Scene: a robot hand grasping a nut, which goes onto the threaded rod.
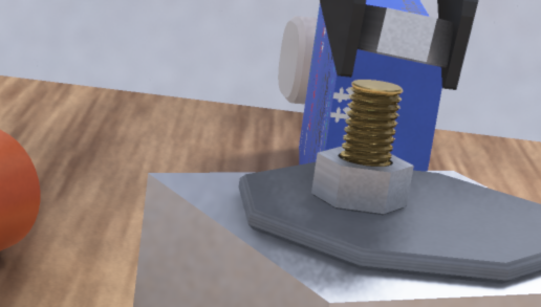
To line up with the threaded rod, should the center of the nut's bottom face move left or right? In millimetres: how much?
2.6 mm left

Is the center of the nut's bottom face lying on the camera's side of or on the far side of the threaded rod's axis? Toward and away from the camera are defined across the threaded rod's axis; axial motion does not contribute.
Far side

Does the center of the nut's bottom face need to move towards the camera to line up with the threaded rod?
Yes

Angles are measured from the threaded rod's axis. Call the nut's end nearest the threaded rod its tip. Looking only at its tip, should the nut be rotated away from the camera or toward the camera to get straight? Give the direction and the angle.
Away from the camera, 9°

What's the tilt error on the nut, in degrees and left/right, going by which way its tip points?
4° left

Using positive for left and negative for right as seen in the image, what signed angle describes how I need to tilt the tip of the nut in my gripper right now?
-4°
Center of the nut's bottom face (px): (399, 58)
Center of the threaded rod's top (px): (377, 84)
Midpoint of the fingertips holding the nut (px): (405, 45)
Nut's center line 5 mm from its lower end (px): (407, 25)
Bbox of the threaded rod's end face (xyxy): [352, 79, 402, 90]
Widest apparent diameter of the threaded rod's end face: 51 px
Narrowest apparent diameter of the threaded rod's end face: 9 px
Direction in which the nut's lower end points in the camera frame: [-0.20, 0.96, 0.17]
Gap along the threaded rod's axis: 4.2 mm
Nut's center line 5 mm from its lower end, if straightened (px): (404, 25)
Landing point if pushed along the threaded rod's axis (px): (394, 85)
